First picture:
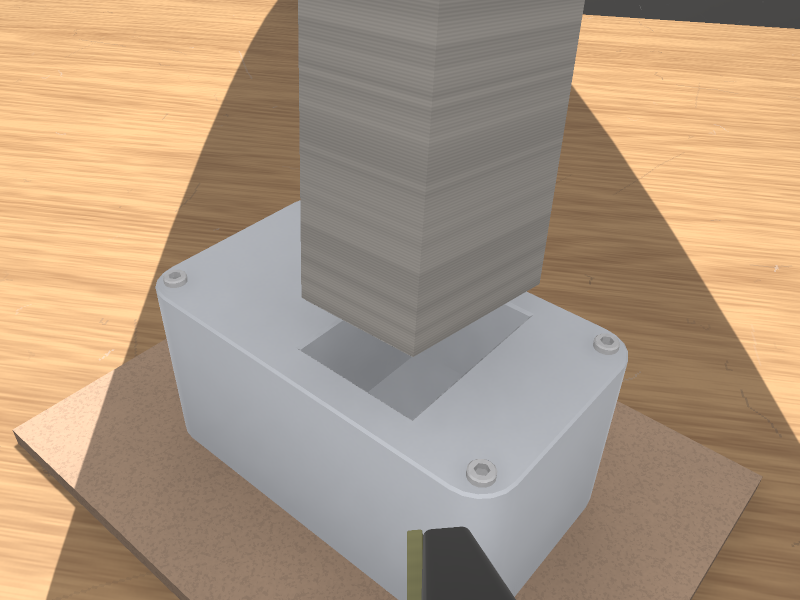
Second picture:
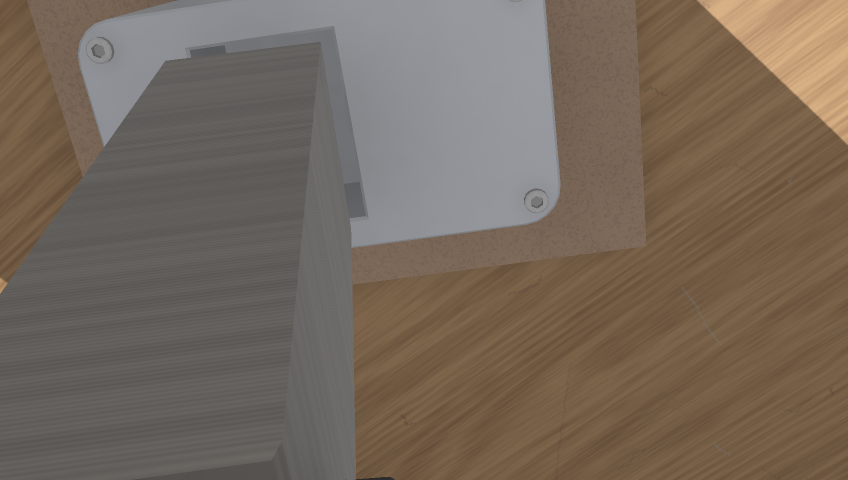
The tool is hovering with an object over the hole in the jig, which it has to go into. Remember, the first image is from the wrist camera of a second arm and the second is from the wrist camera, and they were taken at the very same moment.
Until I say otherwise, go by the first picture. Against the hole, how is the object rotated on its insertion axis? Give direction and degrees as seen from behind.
Clockwise 2°
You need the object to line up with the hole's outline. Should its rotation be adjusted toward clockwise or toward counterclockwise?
It should be adjusted toward counterclockwise.
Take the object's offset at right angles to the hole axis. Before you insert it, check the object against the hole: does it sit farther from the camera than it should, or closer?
Closer
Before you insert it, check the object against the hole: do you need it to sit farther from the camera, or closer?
Farther
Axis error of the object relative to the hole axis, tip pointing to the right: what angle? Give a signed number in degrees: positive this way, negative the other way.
-1
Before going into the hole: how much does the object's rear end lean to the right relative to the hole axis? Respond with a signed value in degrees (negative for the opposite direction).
1
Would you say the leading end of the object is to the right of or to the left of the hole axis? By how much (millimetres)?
Right, 0.7 mm
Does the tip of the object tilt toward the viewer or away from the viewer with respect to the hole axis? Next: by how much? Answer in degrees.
Toward, 9°
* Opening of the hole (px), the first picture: (418, 330)
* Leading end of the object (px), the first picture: (424, 294)
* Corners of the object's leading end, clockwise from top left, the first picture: (307, 301), (432, 245), (533, 287), (412, 357)
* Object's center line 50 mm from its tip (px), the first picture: (444, 26)
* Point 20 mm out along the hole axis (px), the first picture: (422, 249)
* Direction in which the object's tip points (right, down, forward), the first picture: [-0.05, 0.87, 0.49]
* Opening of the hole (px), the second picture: (280, 137)
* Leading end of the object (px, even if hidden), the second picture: (264, 148)
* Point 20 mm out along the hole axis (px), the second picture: (261, 163)
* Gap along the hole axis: 10.3 mm
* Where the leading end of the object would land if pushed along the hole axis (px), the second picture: (274, 136)
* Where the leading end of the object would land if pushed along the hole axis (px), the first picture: (422, 334)
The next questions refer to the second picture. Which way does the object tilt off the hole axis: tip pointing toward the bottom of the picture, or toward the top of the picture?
Up
